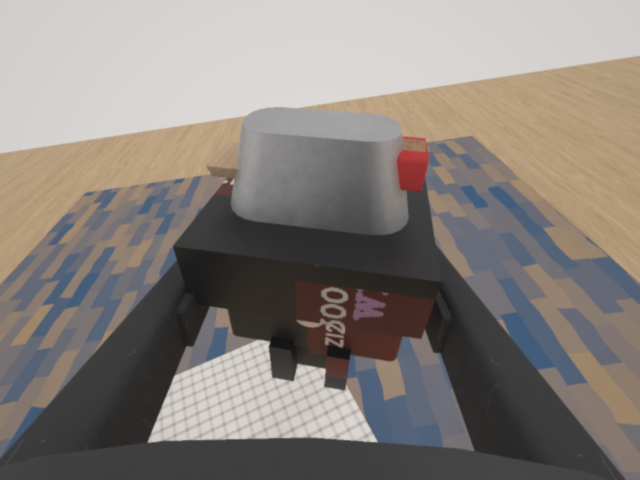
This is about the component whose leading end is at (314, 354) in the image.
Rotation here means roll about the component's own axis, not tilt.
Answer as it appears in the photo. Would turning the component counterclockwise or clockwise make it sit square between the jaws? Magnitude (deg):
counterclockwise, 9°
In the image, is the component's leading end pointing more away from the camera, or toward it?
away
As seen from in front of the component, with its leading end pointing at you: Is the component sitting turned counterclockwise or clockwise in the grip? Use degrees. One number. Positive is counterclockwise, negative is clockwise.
+9
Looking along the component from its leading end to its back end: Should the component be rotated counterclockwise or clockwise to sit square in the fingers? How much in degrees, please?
clockwise, 9°
